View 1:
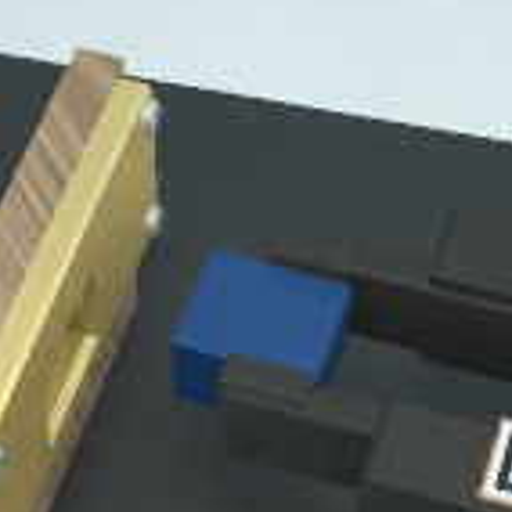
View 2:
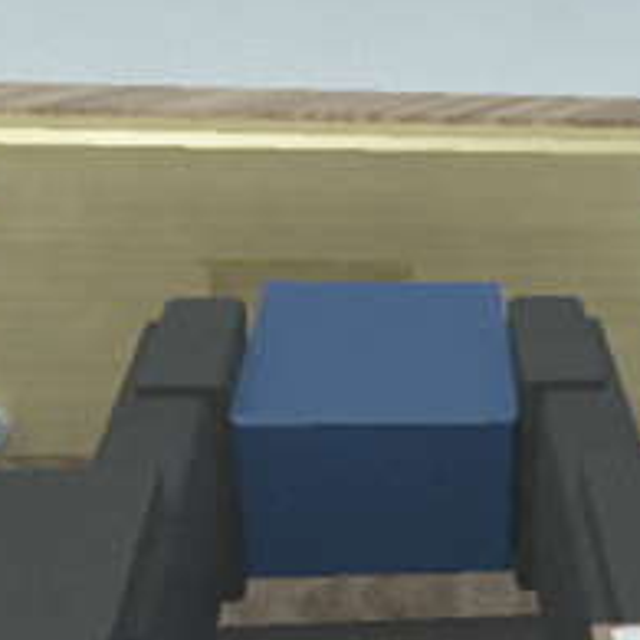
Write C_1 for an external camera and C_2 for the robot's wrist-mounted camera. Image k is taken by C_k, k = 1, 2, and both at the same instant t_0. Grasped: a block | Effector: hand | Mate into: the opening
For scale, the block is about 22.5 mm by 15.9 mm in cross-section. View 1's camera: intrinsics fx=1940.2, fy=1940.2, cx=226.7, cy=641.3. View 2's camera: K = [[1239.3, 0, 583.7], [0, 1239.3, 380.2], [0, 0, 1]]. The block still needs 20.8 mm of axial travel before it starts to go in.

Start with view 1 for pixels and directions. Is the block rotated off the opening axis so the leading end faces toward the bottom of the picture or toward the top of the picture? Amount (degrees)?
1.0° up
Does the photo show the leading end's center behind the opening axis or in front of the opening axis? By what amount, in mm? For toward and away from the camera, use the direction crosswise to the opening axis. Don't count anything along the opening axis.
2.5 mm in front
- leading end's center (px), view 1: (191, 322)
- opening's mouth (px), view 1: (72, 358)
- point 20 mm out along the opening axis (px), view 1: (174, 385)
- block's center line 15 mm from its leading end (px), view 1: (269, 343)
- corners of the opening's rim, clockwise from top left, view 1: (90, 282), (95, 338), (53, 433), (46, 380)
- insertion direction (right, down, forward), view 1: [-0.95, -0.27, 0.14]
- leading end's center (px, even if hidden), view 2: (385, 351)
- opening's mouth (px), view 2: (313, 340)
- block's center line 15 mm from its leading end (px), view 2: (381, 427)
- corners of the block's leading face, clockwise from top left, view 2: (271, 284), (493, 285), (490, 414), (280, 416)
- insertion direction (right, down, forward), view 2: [-0.14, -0.47, 0.87]
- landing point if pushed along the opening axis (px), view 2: (385, 270)
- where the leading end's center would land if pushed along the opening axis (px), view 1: (84, 294)
